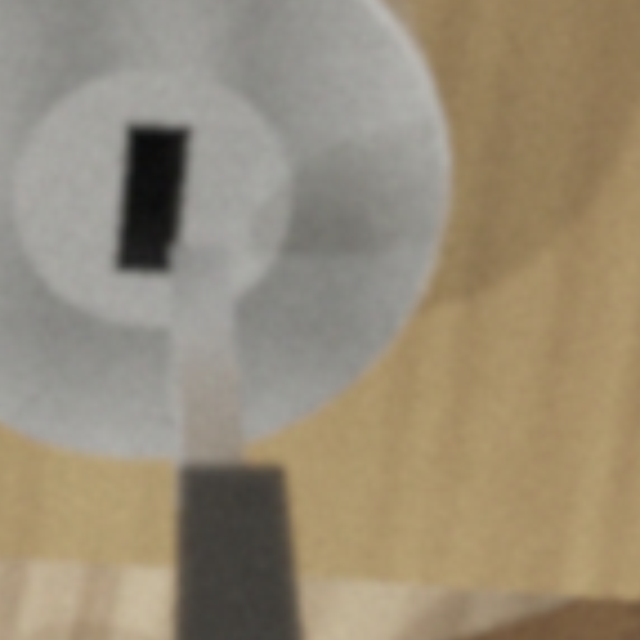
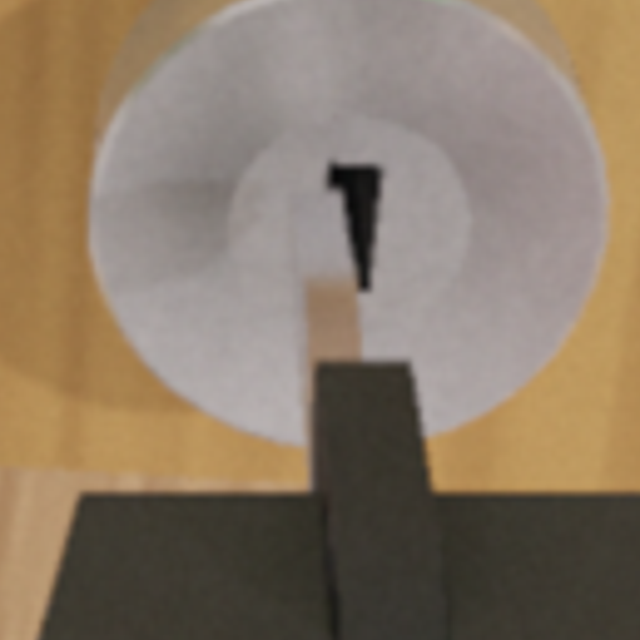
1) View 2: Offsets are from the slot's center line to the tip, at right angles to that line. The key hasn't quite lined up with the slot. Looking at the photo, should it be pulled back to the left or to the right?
It should be pulled back to the right.

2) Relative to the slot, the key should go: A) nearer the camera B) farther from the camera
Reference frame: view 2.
B

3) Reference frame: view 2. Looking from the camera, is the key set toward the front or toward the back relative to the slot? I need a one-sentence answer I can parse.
It is set toward the front.

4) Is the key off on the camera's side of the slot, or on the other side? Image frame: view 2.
the camera's side

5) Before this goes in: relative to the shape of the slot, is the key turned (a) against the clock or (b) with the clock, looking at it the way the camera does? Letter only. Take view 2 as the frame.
a

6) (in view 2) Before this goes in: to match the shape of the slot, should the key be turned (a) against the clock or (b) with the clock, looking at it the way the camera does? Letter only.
b
